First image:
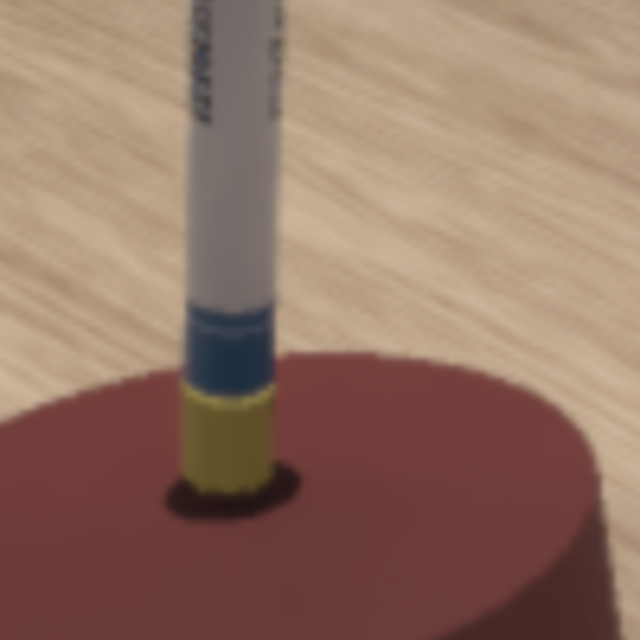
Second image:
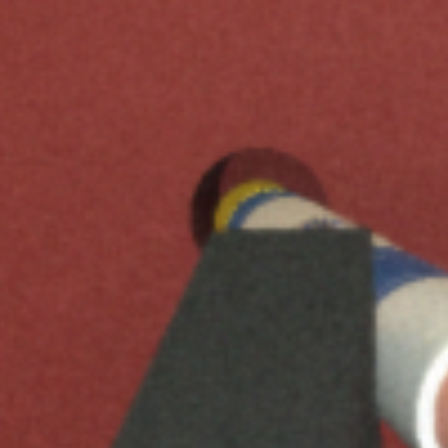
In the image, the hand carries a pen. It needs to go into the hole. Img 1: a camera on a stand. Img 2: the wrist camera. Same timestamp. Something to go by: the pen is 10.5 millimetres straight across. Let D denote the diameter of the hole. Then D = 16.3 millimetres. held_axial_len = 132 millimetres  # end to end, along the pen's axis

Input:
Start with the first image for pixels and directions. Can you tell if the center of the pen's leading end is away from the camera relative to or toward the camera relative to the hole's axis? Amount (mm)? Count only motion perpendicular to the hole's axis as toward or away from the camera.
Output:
Toward, 1 mm
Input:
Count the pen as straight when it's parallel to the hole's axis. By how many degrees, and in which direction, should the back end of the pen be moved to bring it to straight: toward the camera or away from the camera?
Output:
6°, away from the camera
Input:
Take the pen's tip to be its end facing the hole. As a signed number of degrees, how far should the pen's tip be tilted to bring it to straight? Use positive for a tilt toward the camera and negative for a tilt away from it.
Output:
+6°
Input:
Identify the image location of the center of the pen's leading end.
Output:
(226, 475)
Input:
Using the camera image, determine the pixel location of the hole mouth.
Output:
(232, 490)
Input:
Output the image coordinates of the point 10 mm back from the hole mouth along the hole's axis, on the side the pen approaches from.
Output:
(219, 412)
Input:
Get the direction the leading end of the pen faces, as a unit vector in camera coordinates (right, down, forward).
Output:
[0.01, 0.89, 0.46]
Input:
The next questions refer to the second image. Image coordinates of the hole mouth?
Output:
(260, 217)
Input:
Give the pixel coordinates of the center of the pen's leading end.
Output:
(258, 226)
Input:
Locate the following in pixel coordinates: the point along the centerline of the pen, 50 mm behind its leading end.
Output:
(329, 278)
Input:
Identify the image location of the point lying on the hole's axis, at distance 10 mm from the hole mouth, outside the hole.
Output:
(252, 225)
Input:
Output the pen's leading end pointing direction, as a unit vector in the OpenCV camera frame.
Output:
[-0.28, -0.09, 0.96]
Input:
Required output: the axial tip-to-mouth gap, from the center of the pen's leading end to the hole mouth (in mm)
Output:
2 mm
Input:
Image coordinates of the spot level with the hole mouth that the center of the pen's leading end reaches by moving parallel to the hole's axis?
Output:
(260, 224)
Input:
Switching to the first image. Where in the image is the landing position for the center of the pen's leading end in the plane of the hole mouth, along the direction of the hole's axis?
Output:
(229, 493)
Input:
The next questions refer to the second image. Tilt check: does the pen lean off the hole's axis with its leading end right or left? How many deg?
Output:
Left, 12°
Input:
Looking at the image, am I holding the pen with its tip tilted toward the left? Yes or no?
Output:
Yes
